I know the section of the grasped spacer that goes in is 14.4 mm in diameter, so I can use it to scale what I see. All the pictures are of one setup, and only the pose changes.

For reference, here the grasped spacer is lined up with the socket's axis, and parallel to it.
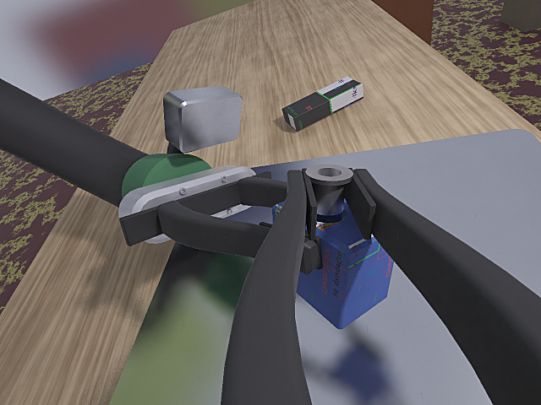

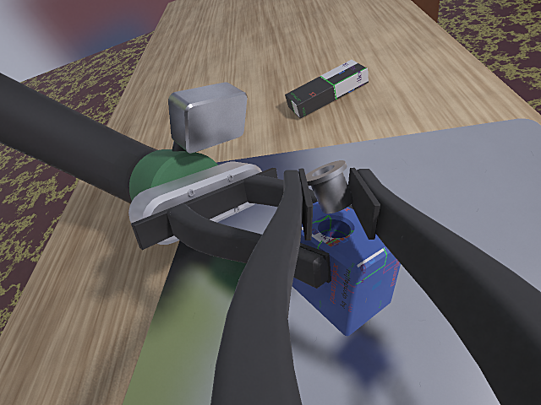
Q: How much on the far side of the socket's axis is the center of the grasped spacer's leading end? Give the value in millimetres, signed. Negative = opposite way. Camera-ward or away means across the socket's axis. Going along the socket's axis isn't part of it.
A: -1.8
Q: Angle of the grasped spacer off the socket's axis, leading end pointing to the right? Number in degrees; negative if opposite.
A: 26
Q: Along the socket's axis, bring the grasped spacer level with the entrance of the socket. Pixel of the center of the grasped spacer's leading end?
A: [335, 228]
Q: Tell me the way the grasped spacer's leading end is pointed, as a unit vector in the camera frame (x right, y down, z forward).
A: [0.43, 0.87, 0.25]
